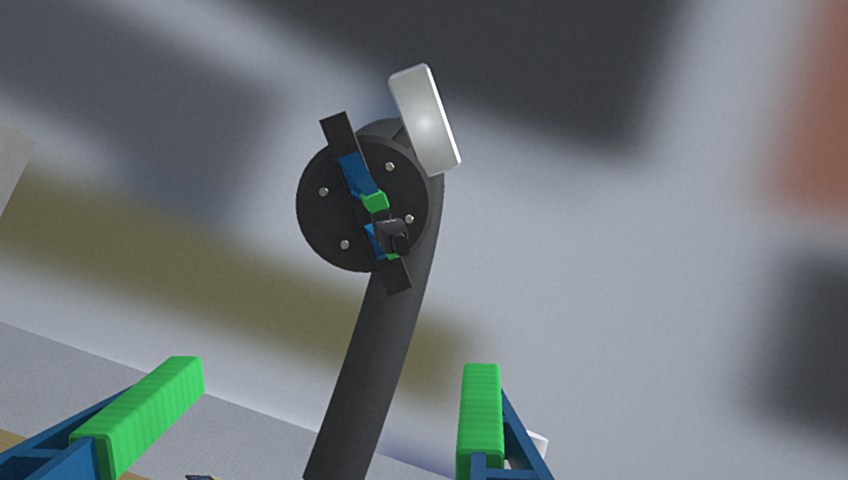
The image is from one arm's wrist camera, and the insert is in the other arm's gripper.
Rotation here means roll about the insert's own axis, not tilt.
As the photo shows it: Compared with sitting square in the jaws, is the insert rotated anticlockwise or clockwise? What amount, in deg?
11 degrees clockwise

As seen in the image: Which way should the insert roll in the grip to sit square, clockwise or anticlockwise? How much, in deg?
11 degrees anticlockwise

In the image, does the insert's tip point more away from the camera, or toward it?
toward
